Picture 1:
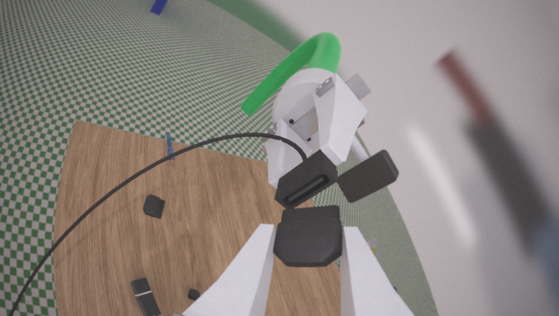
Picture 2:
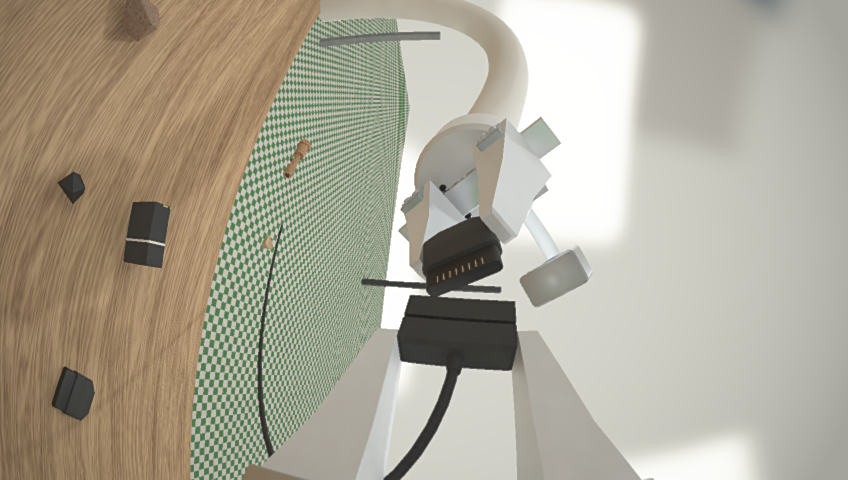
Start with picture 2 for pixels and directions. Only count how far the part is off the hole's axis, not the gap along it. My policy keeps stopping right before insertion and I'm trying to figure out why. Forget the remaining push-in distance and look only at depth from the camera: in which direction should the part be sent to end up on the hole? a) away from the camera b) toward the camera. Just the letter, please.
a

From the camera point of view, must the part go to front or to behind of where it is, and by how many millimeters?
To behind, 6.3 mm

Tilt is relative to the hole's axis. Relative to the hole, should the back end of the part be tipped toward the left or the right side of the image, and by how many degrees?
Toward the right side, 10 degrees

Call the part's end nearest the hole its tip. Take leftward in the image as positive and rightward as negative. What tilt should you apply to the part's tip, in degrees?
10°

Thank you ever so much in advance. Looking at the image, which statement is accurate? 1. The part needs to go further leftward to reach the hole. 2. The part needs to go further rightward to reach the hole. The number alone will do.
2

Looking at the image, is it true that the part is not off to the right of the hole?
Yes

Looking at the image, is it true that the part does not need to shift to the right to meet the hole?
No

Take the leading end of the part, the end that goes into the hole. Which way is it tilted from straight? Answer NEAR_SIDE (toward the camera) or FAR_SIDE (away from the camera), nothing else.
FAR_SIDE
